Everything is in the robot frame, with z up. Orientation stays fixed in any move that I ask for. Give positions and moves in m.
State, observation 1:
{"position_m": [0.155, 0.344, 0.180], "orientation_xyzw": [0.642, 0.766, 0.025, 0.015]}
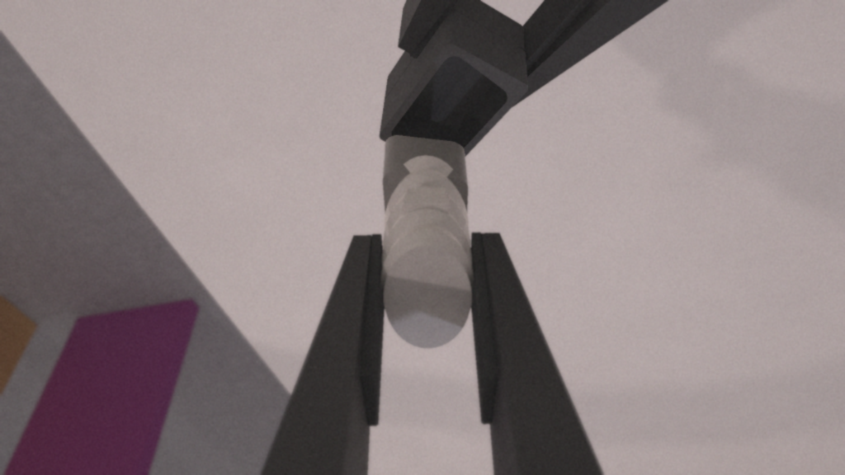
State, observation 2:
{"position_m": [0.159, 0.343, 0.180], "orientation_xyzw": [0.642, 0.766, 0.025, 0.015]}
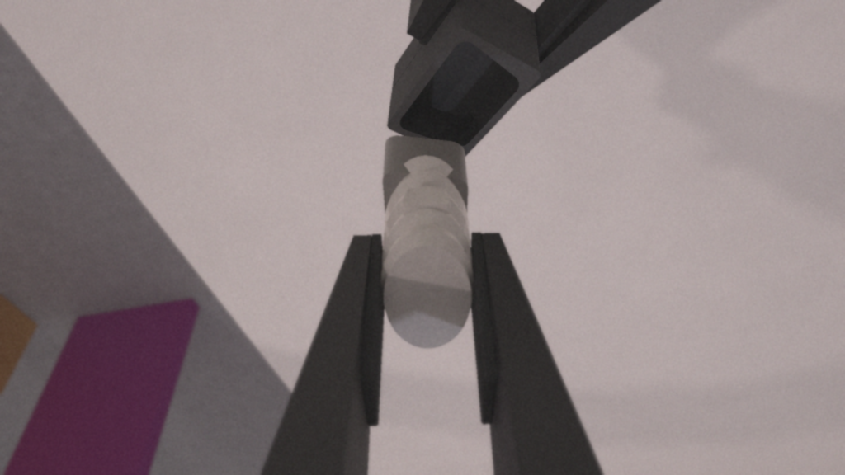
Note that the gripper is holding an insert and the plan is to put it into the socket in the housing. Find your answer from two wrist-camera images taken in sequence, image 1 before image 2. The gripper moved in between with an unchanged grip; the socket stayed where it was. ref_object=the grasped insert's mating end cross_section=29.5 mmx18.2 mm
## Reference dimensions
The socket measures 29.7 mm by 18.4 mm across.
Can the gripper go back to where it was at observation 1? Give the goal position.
[0.155, 0.344, 0.180]
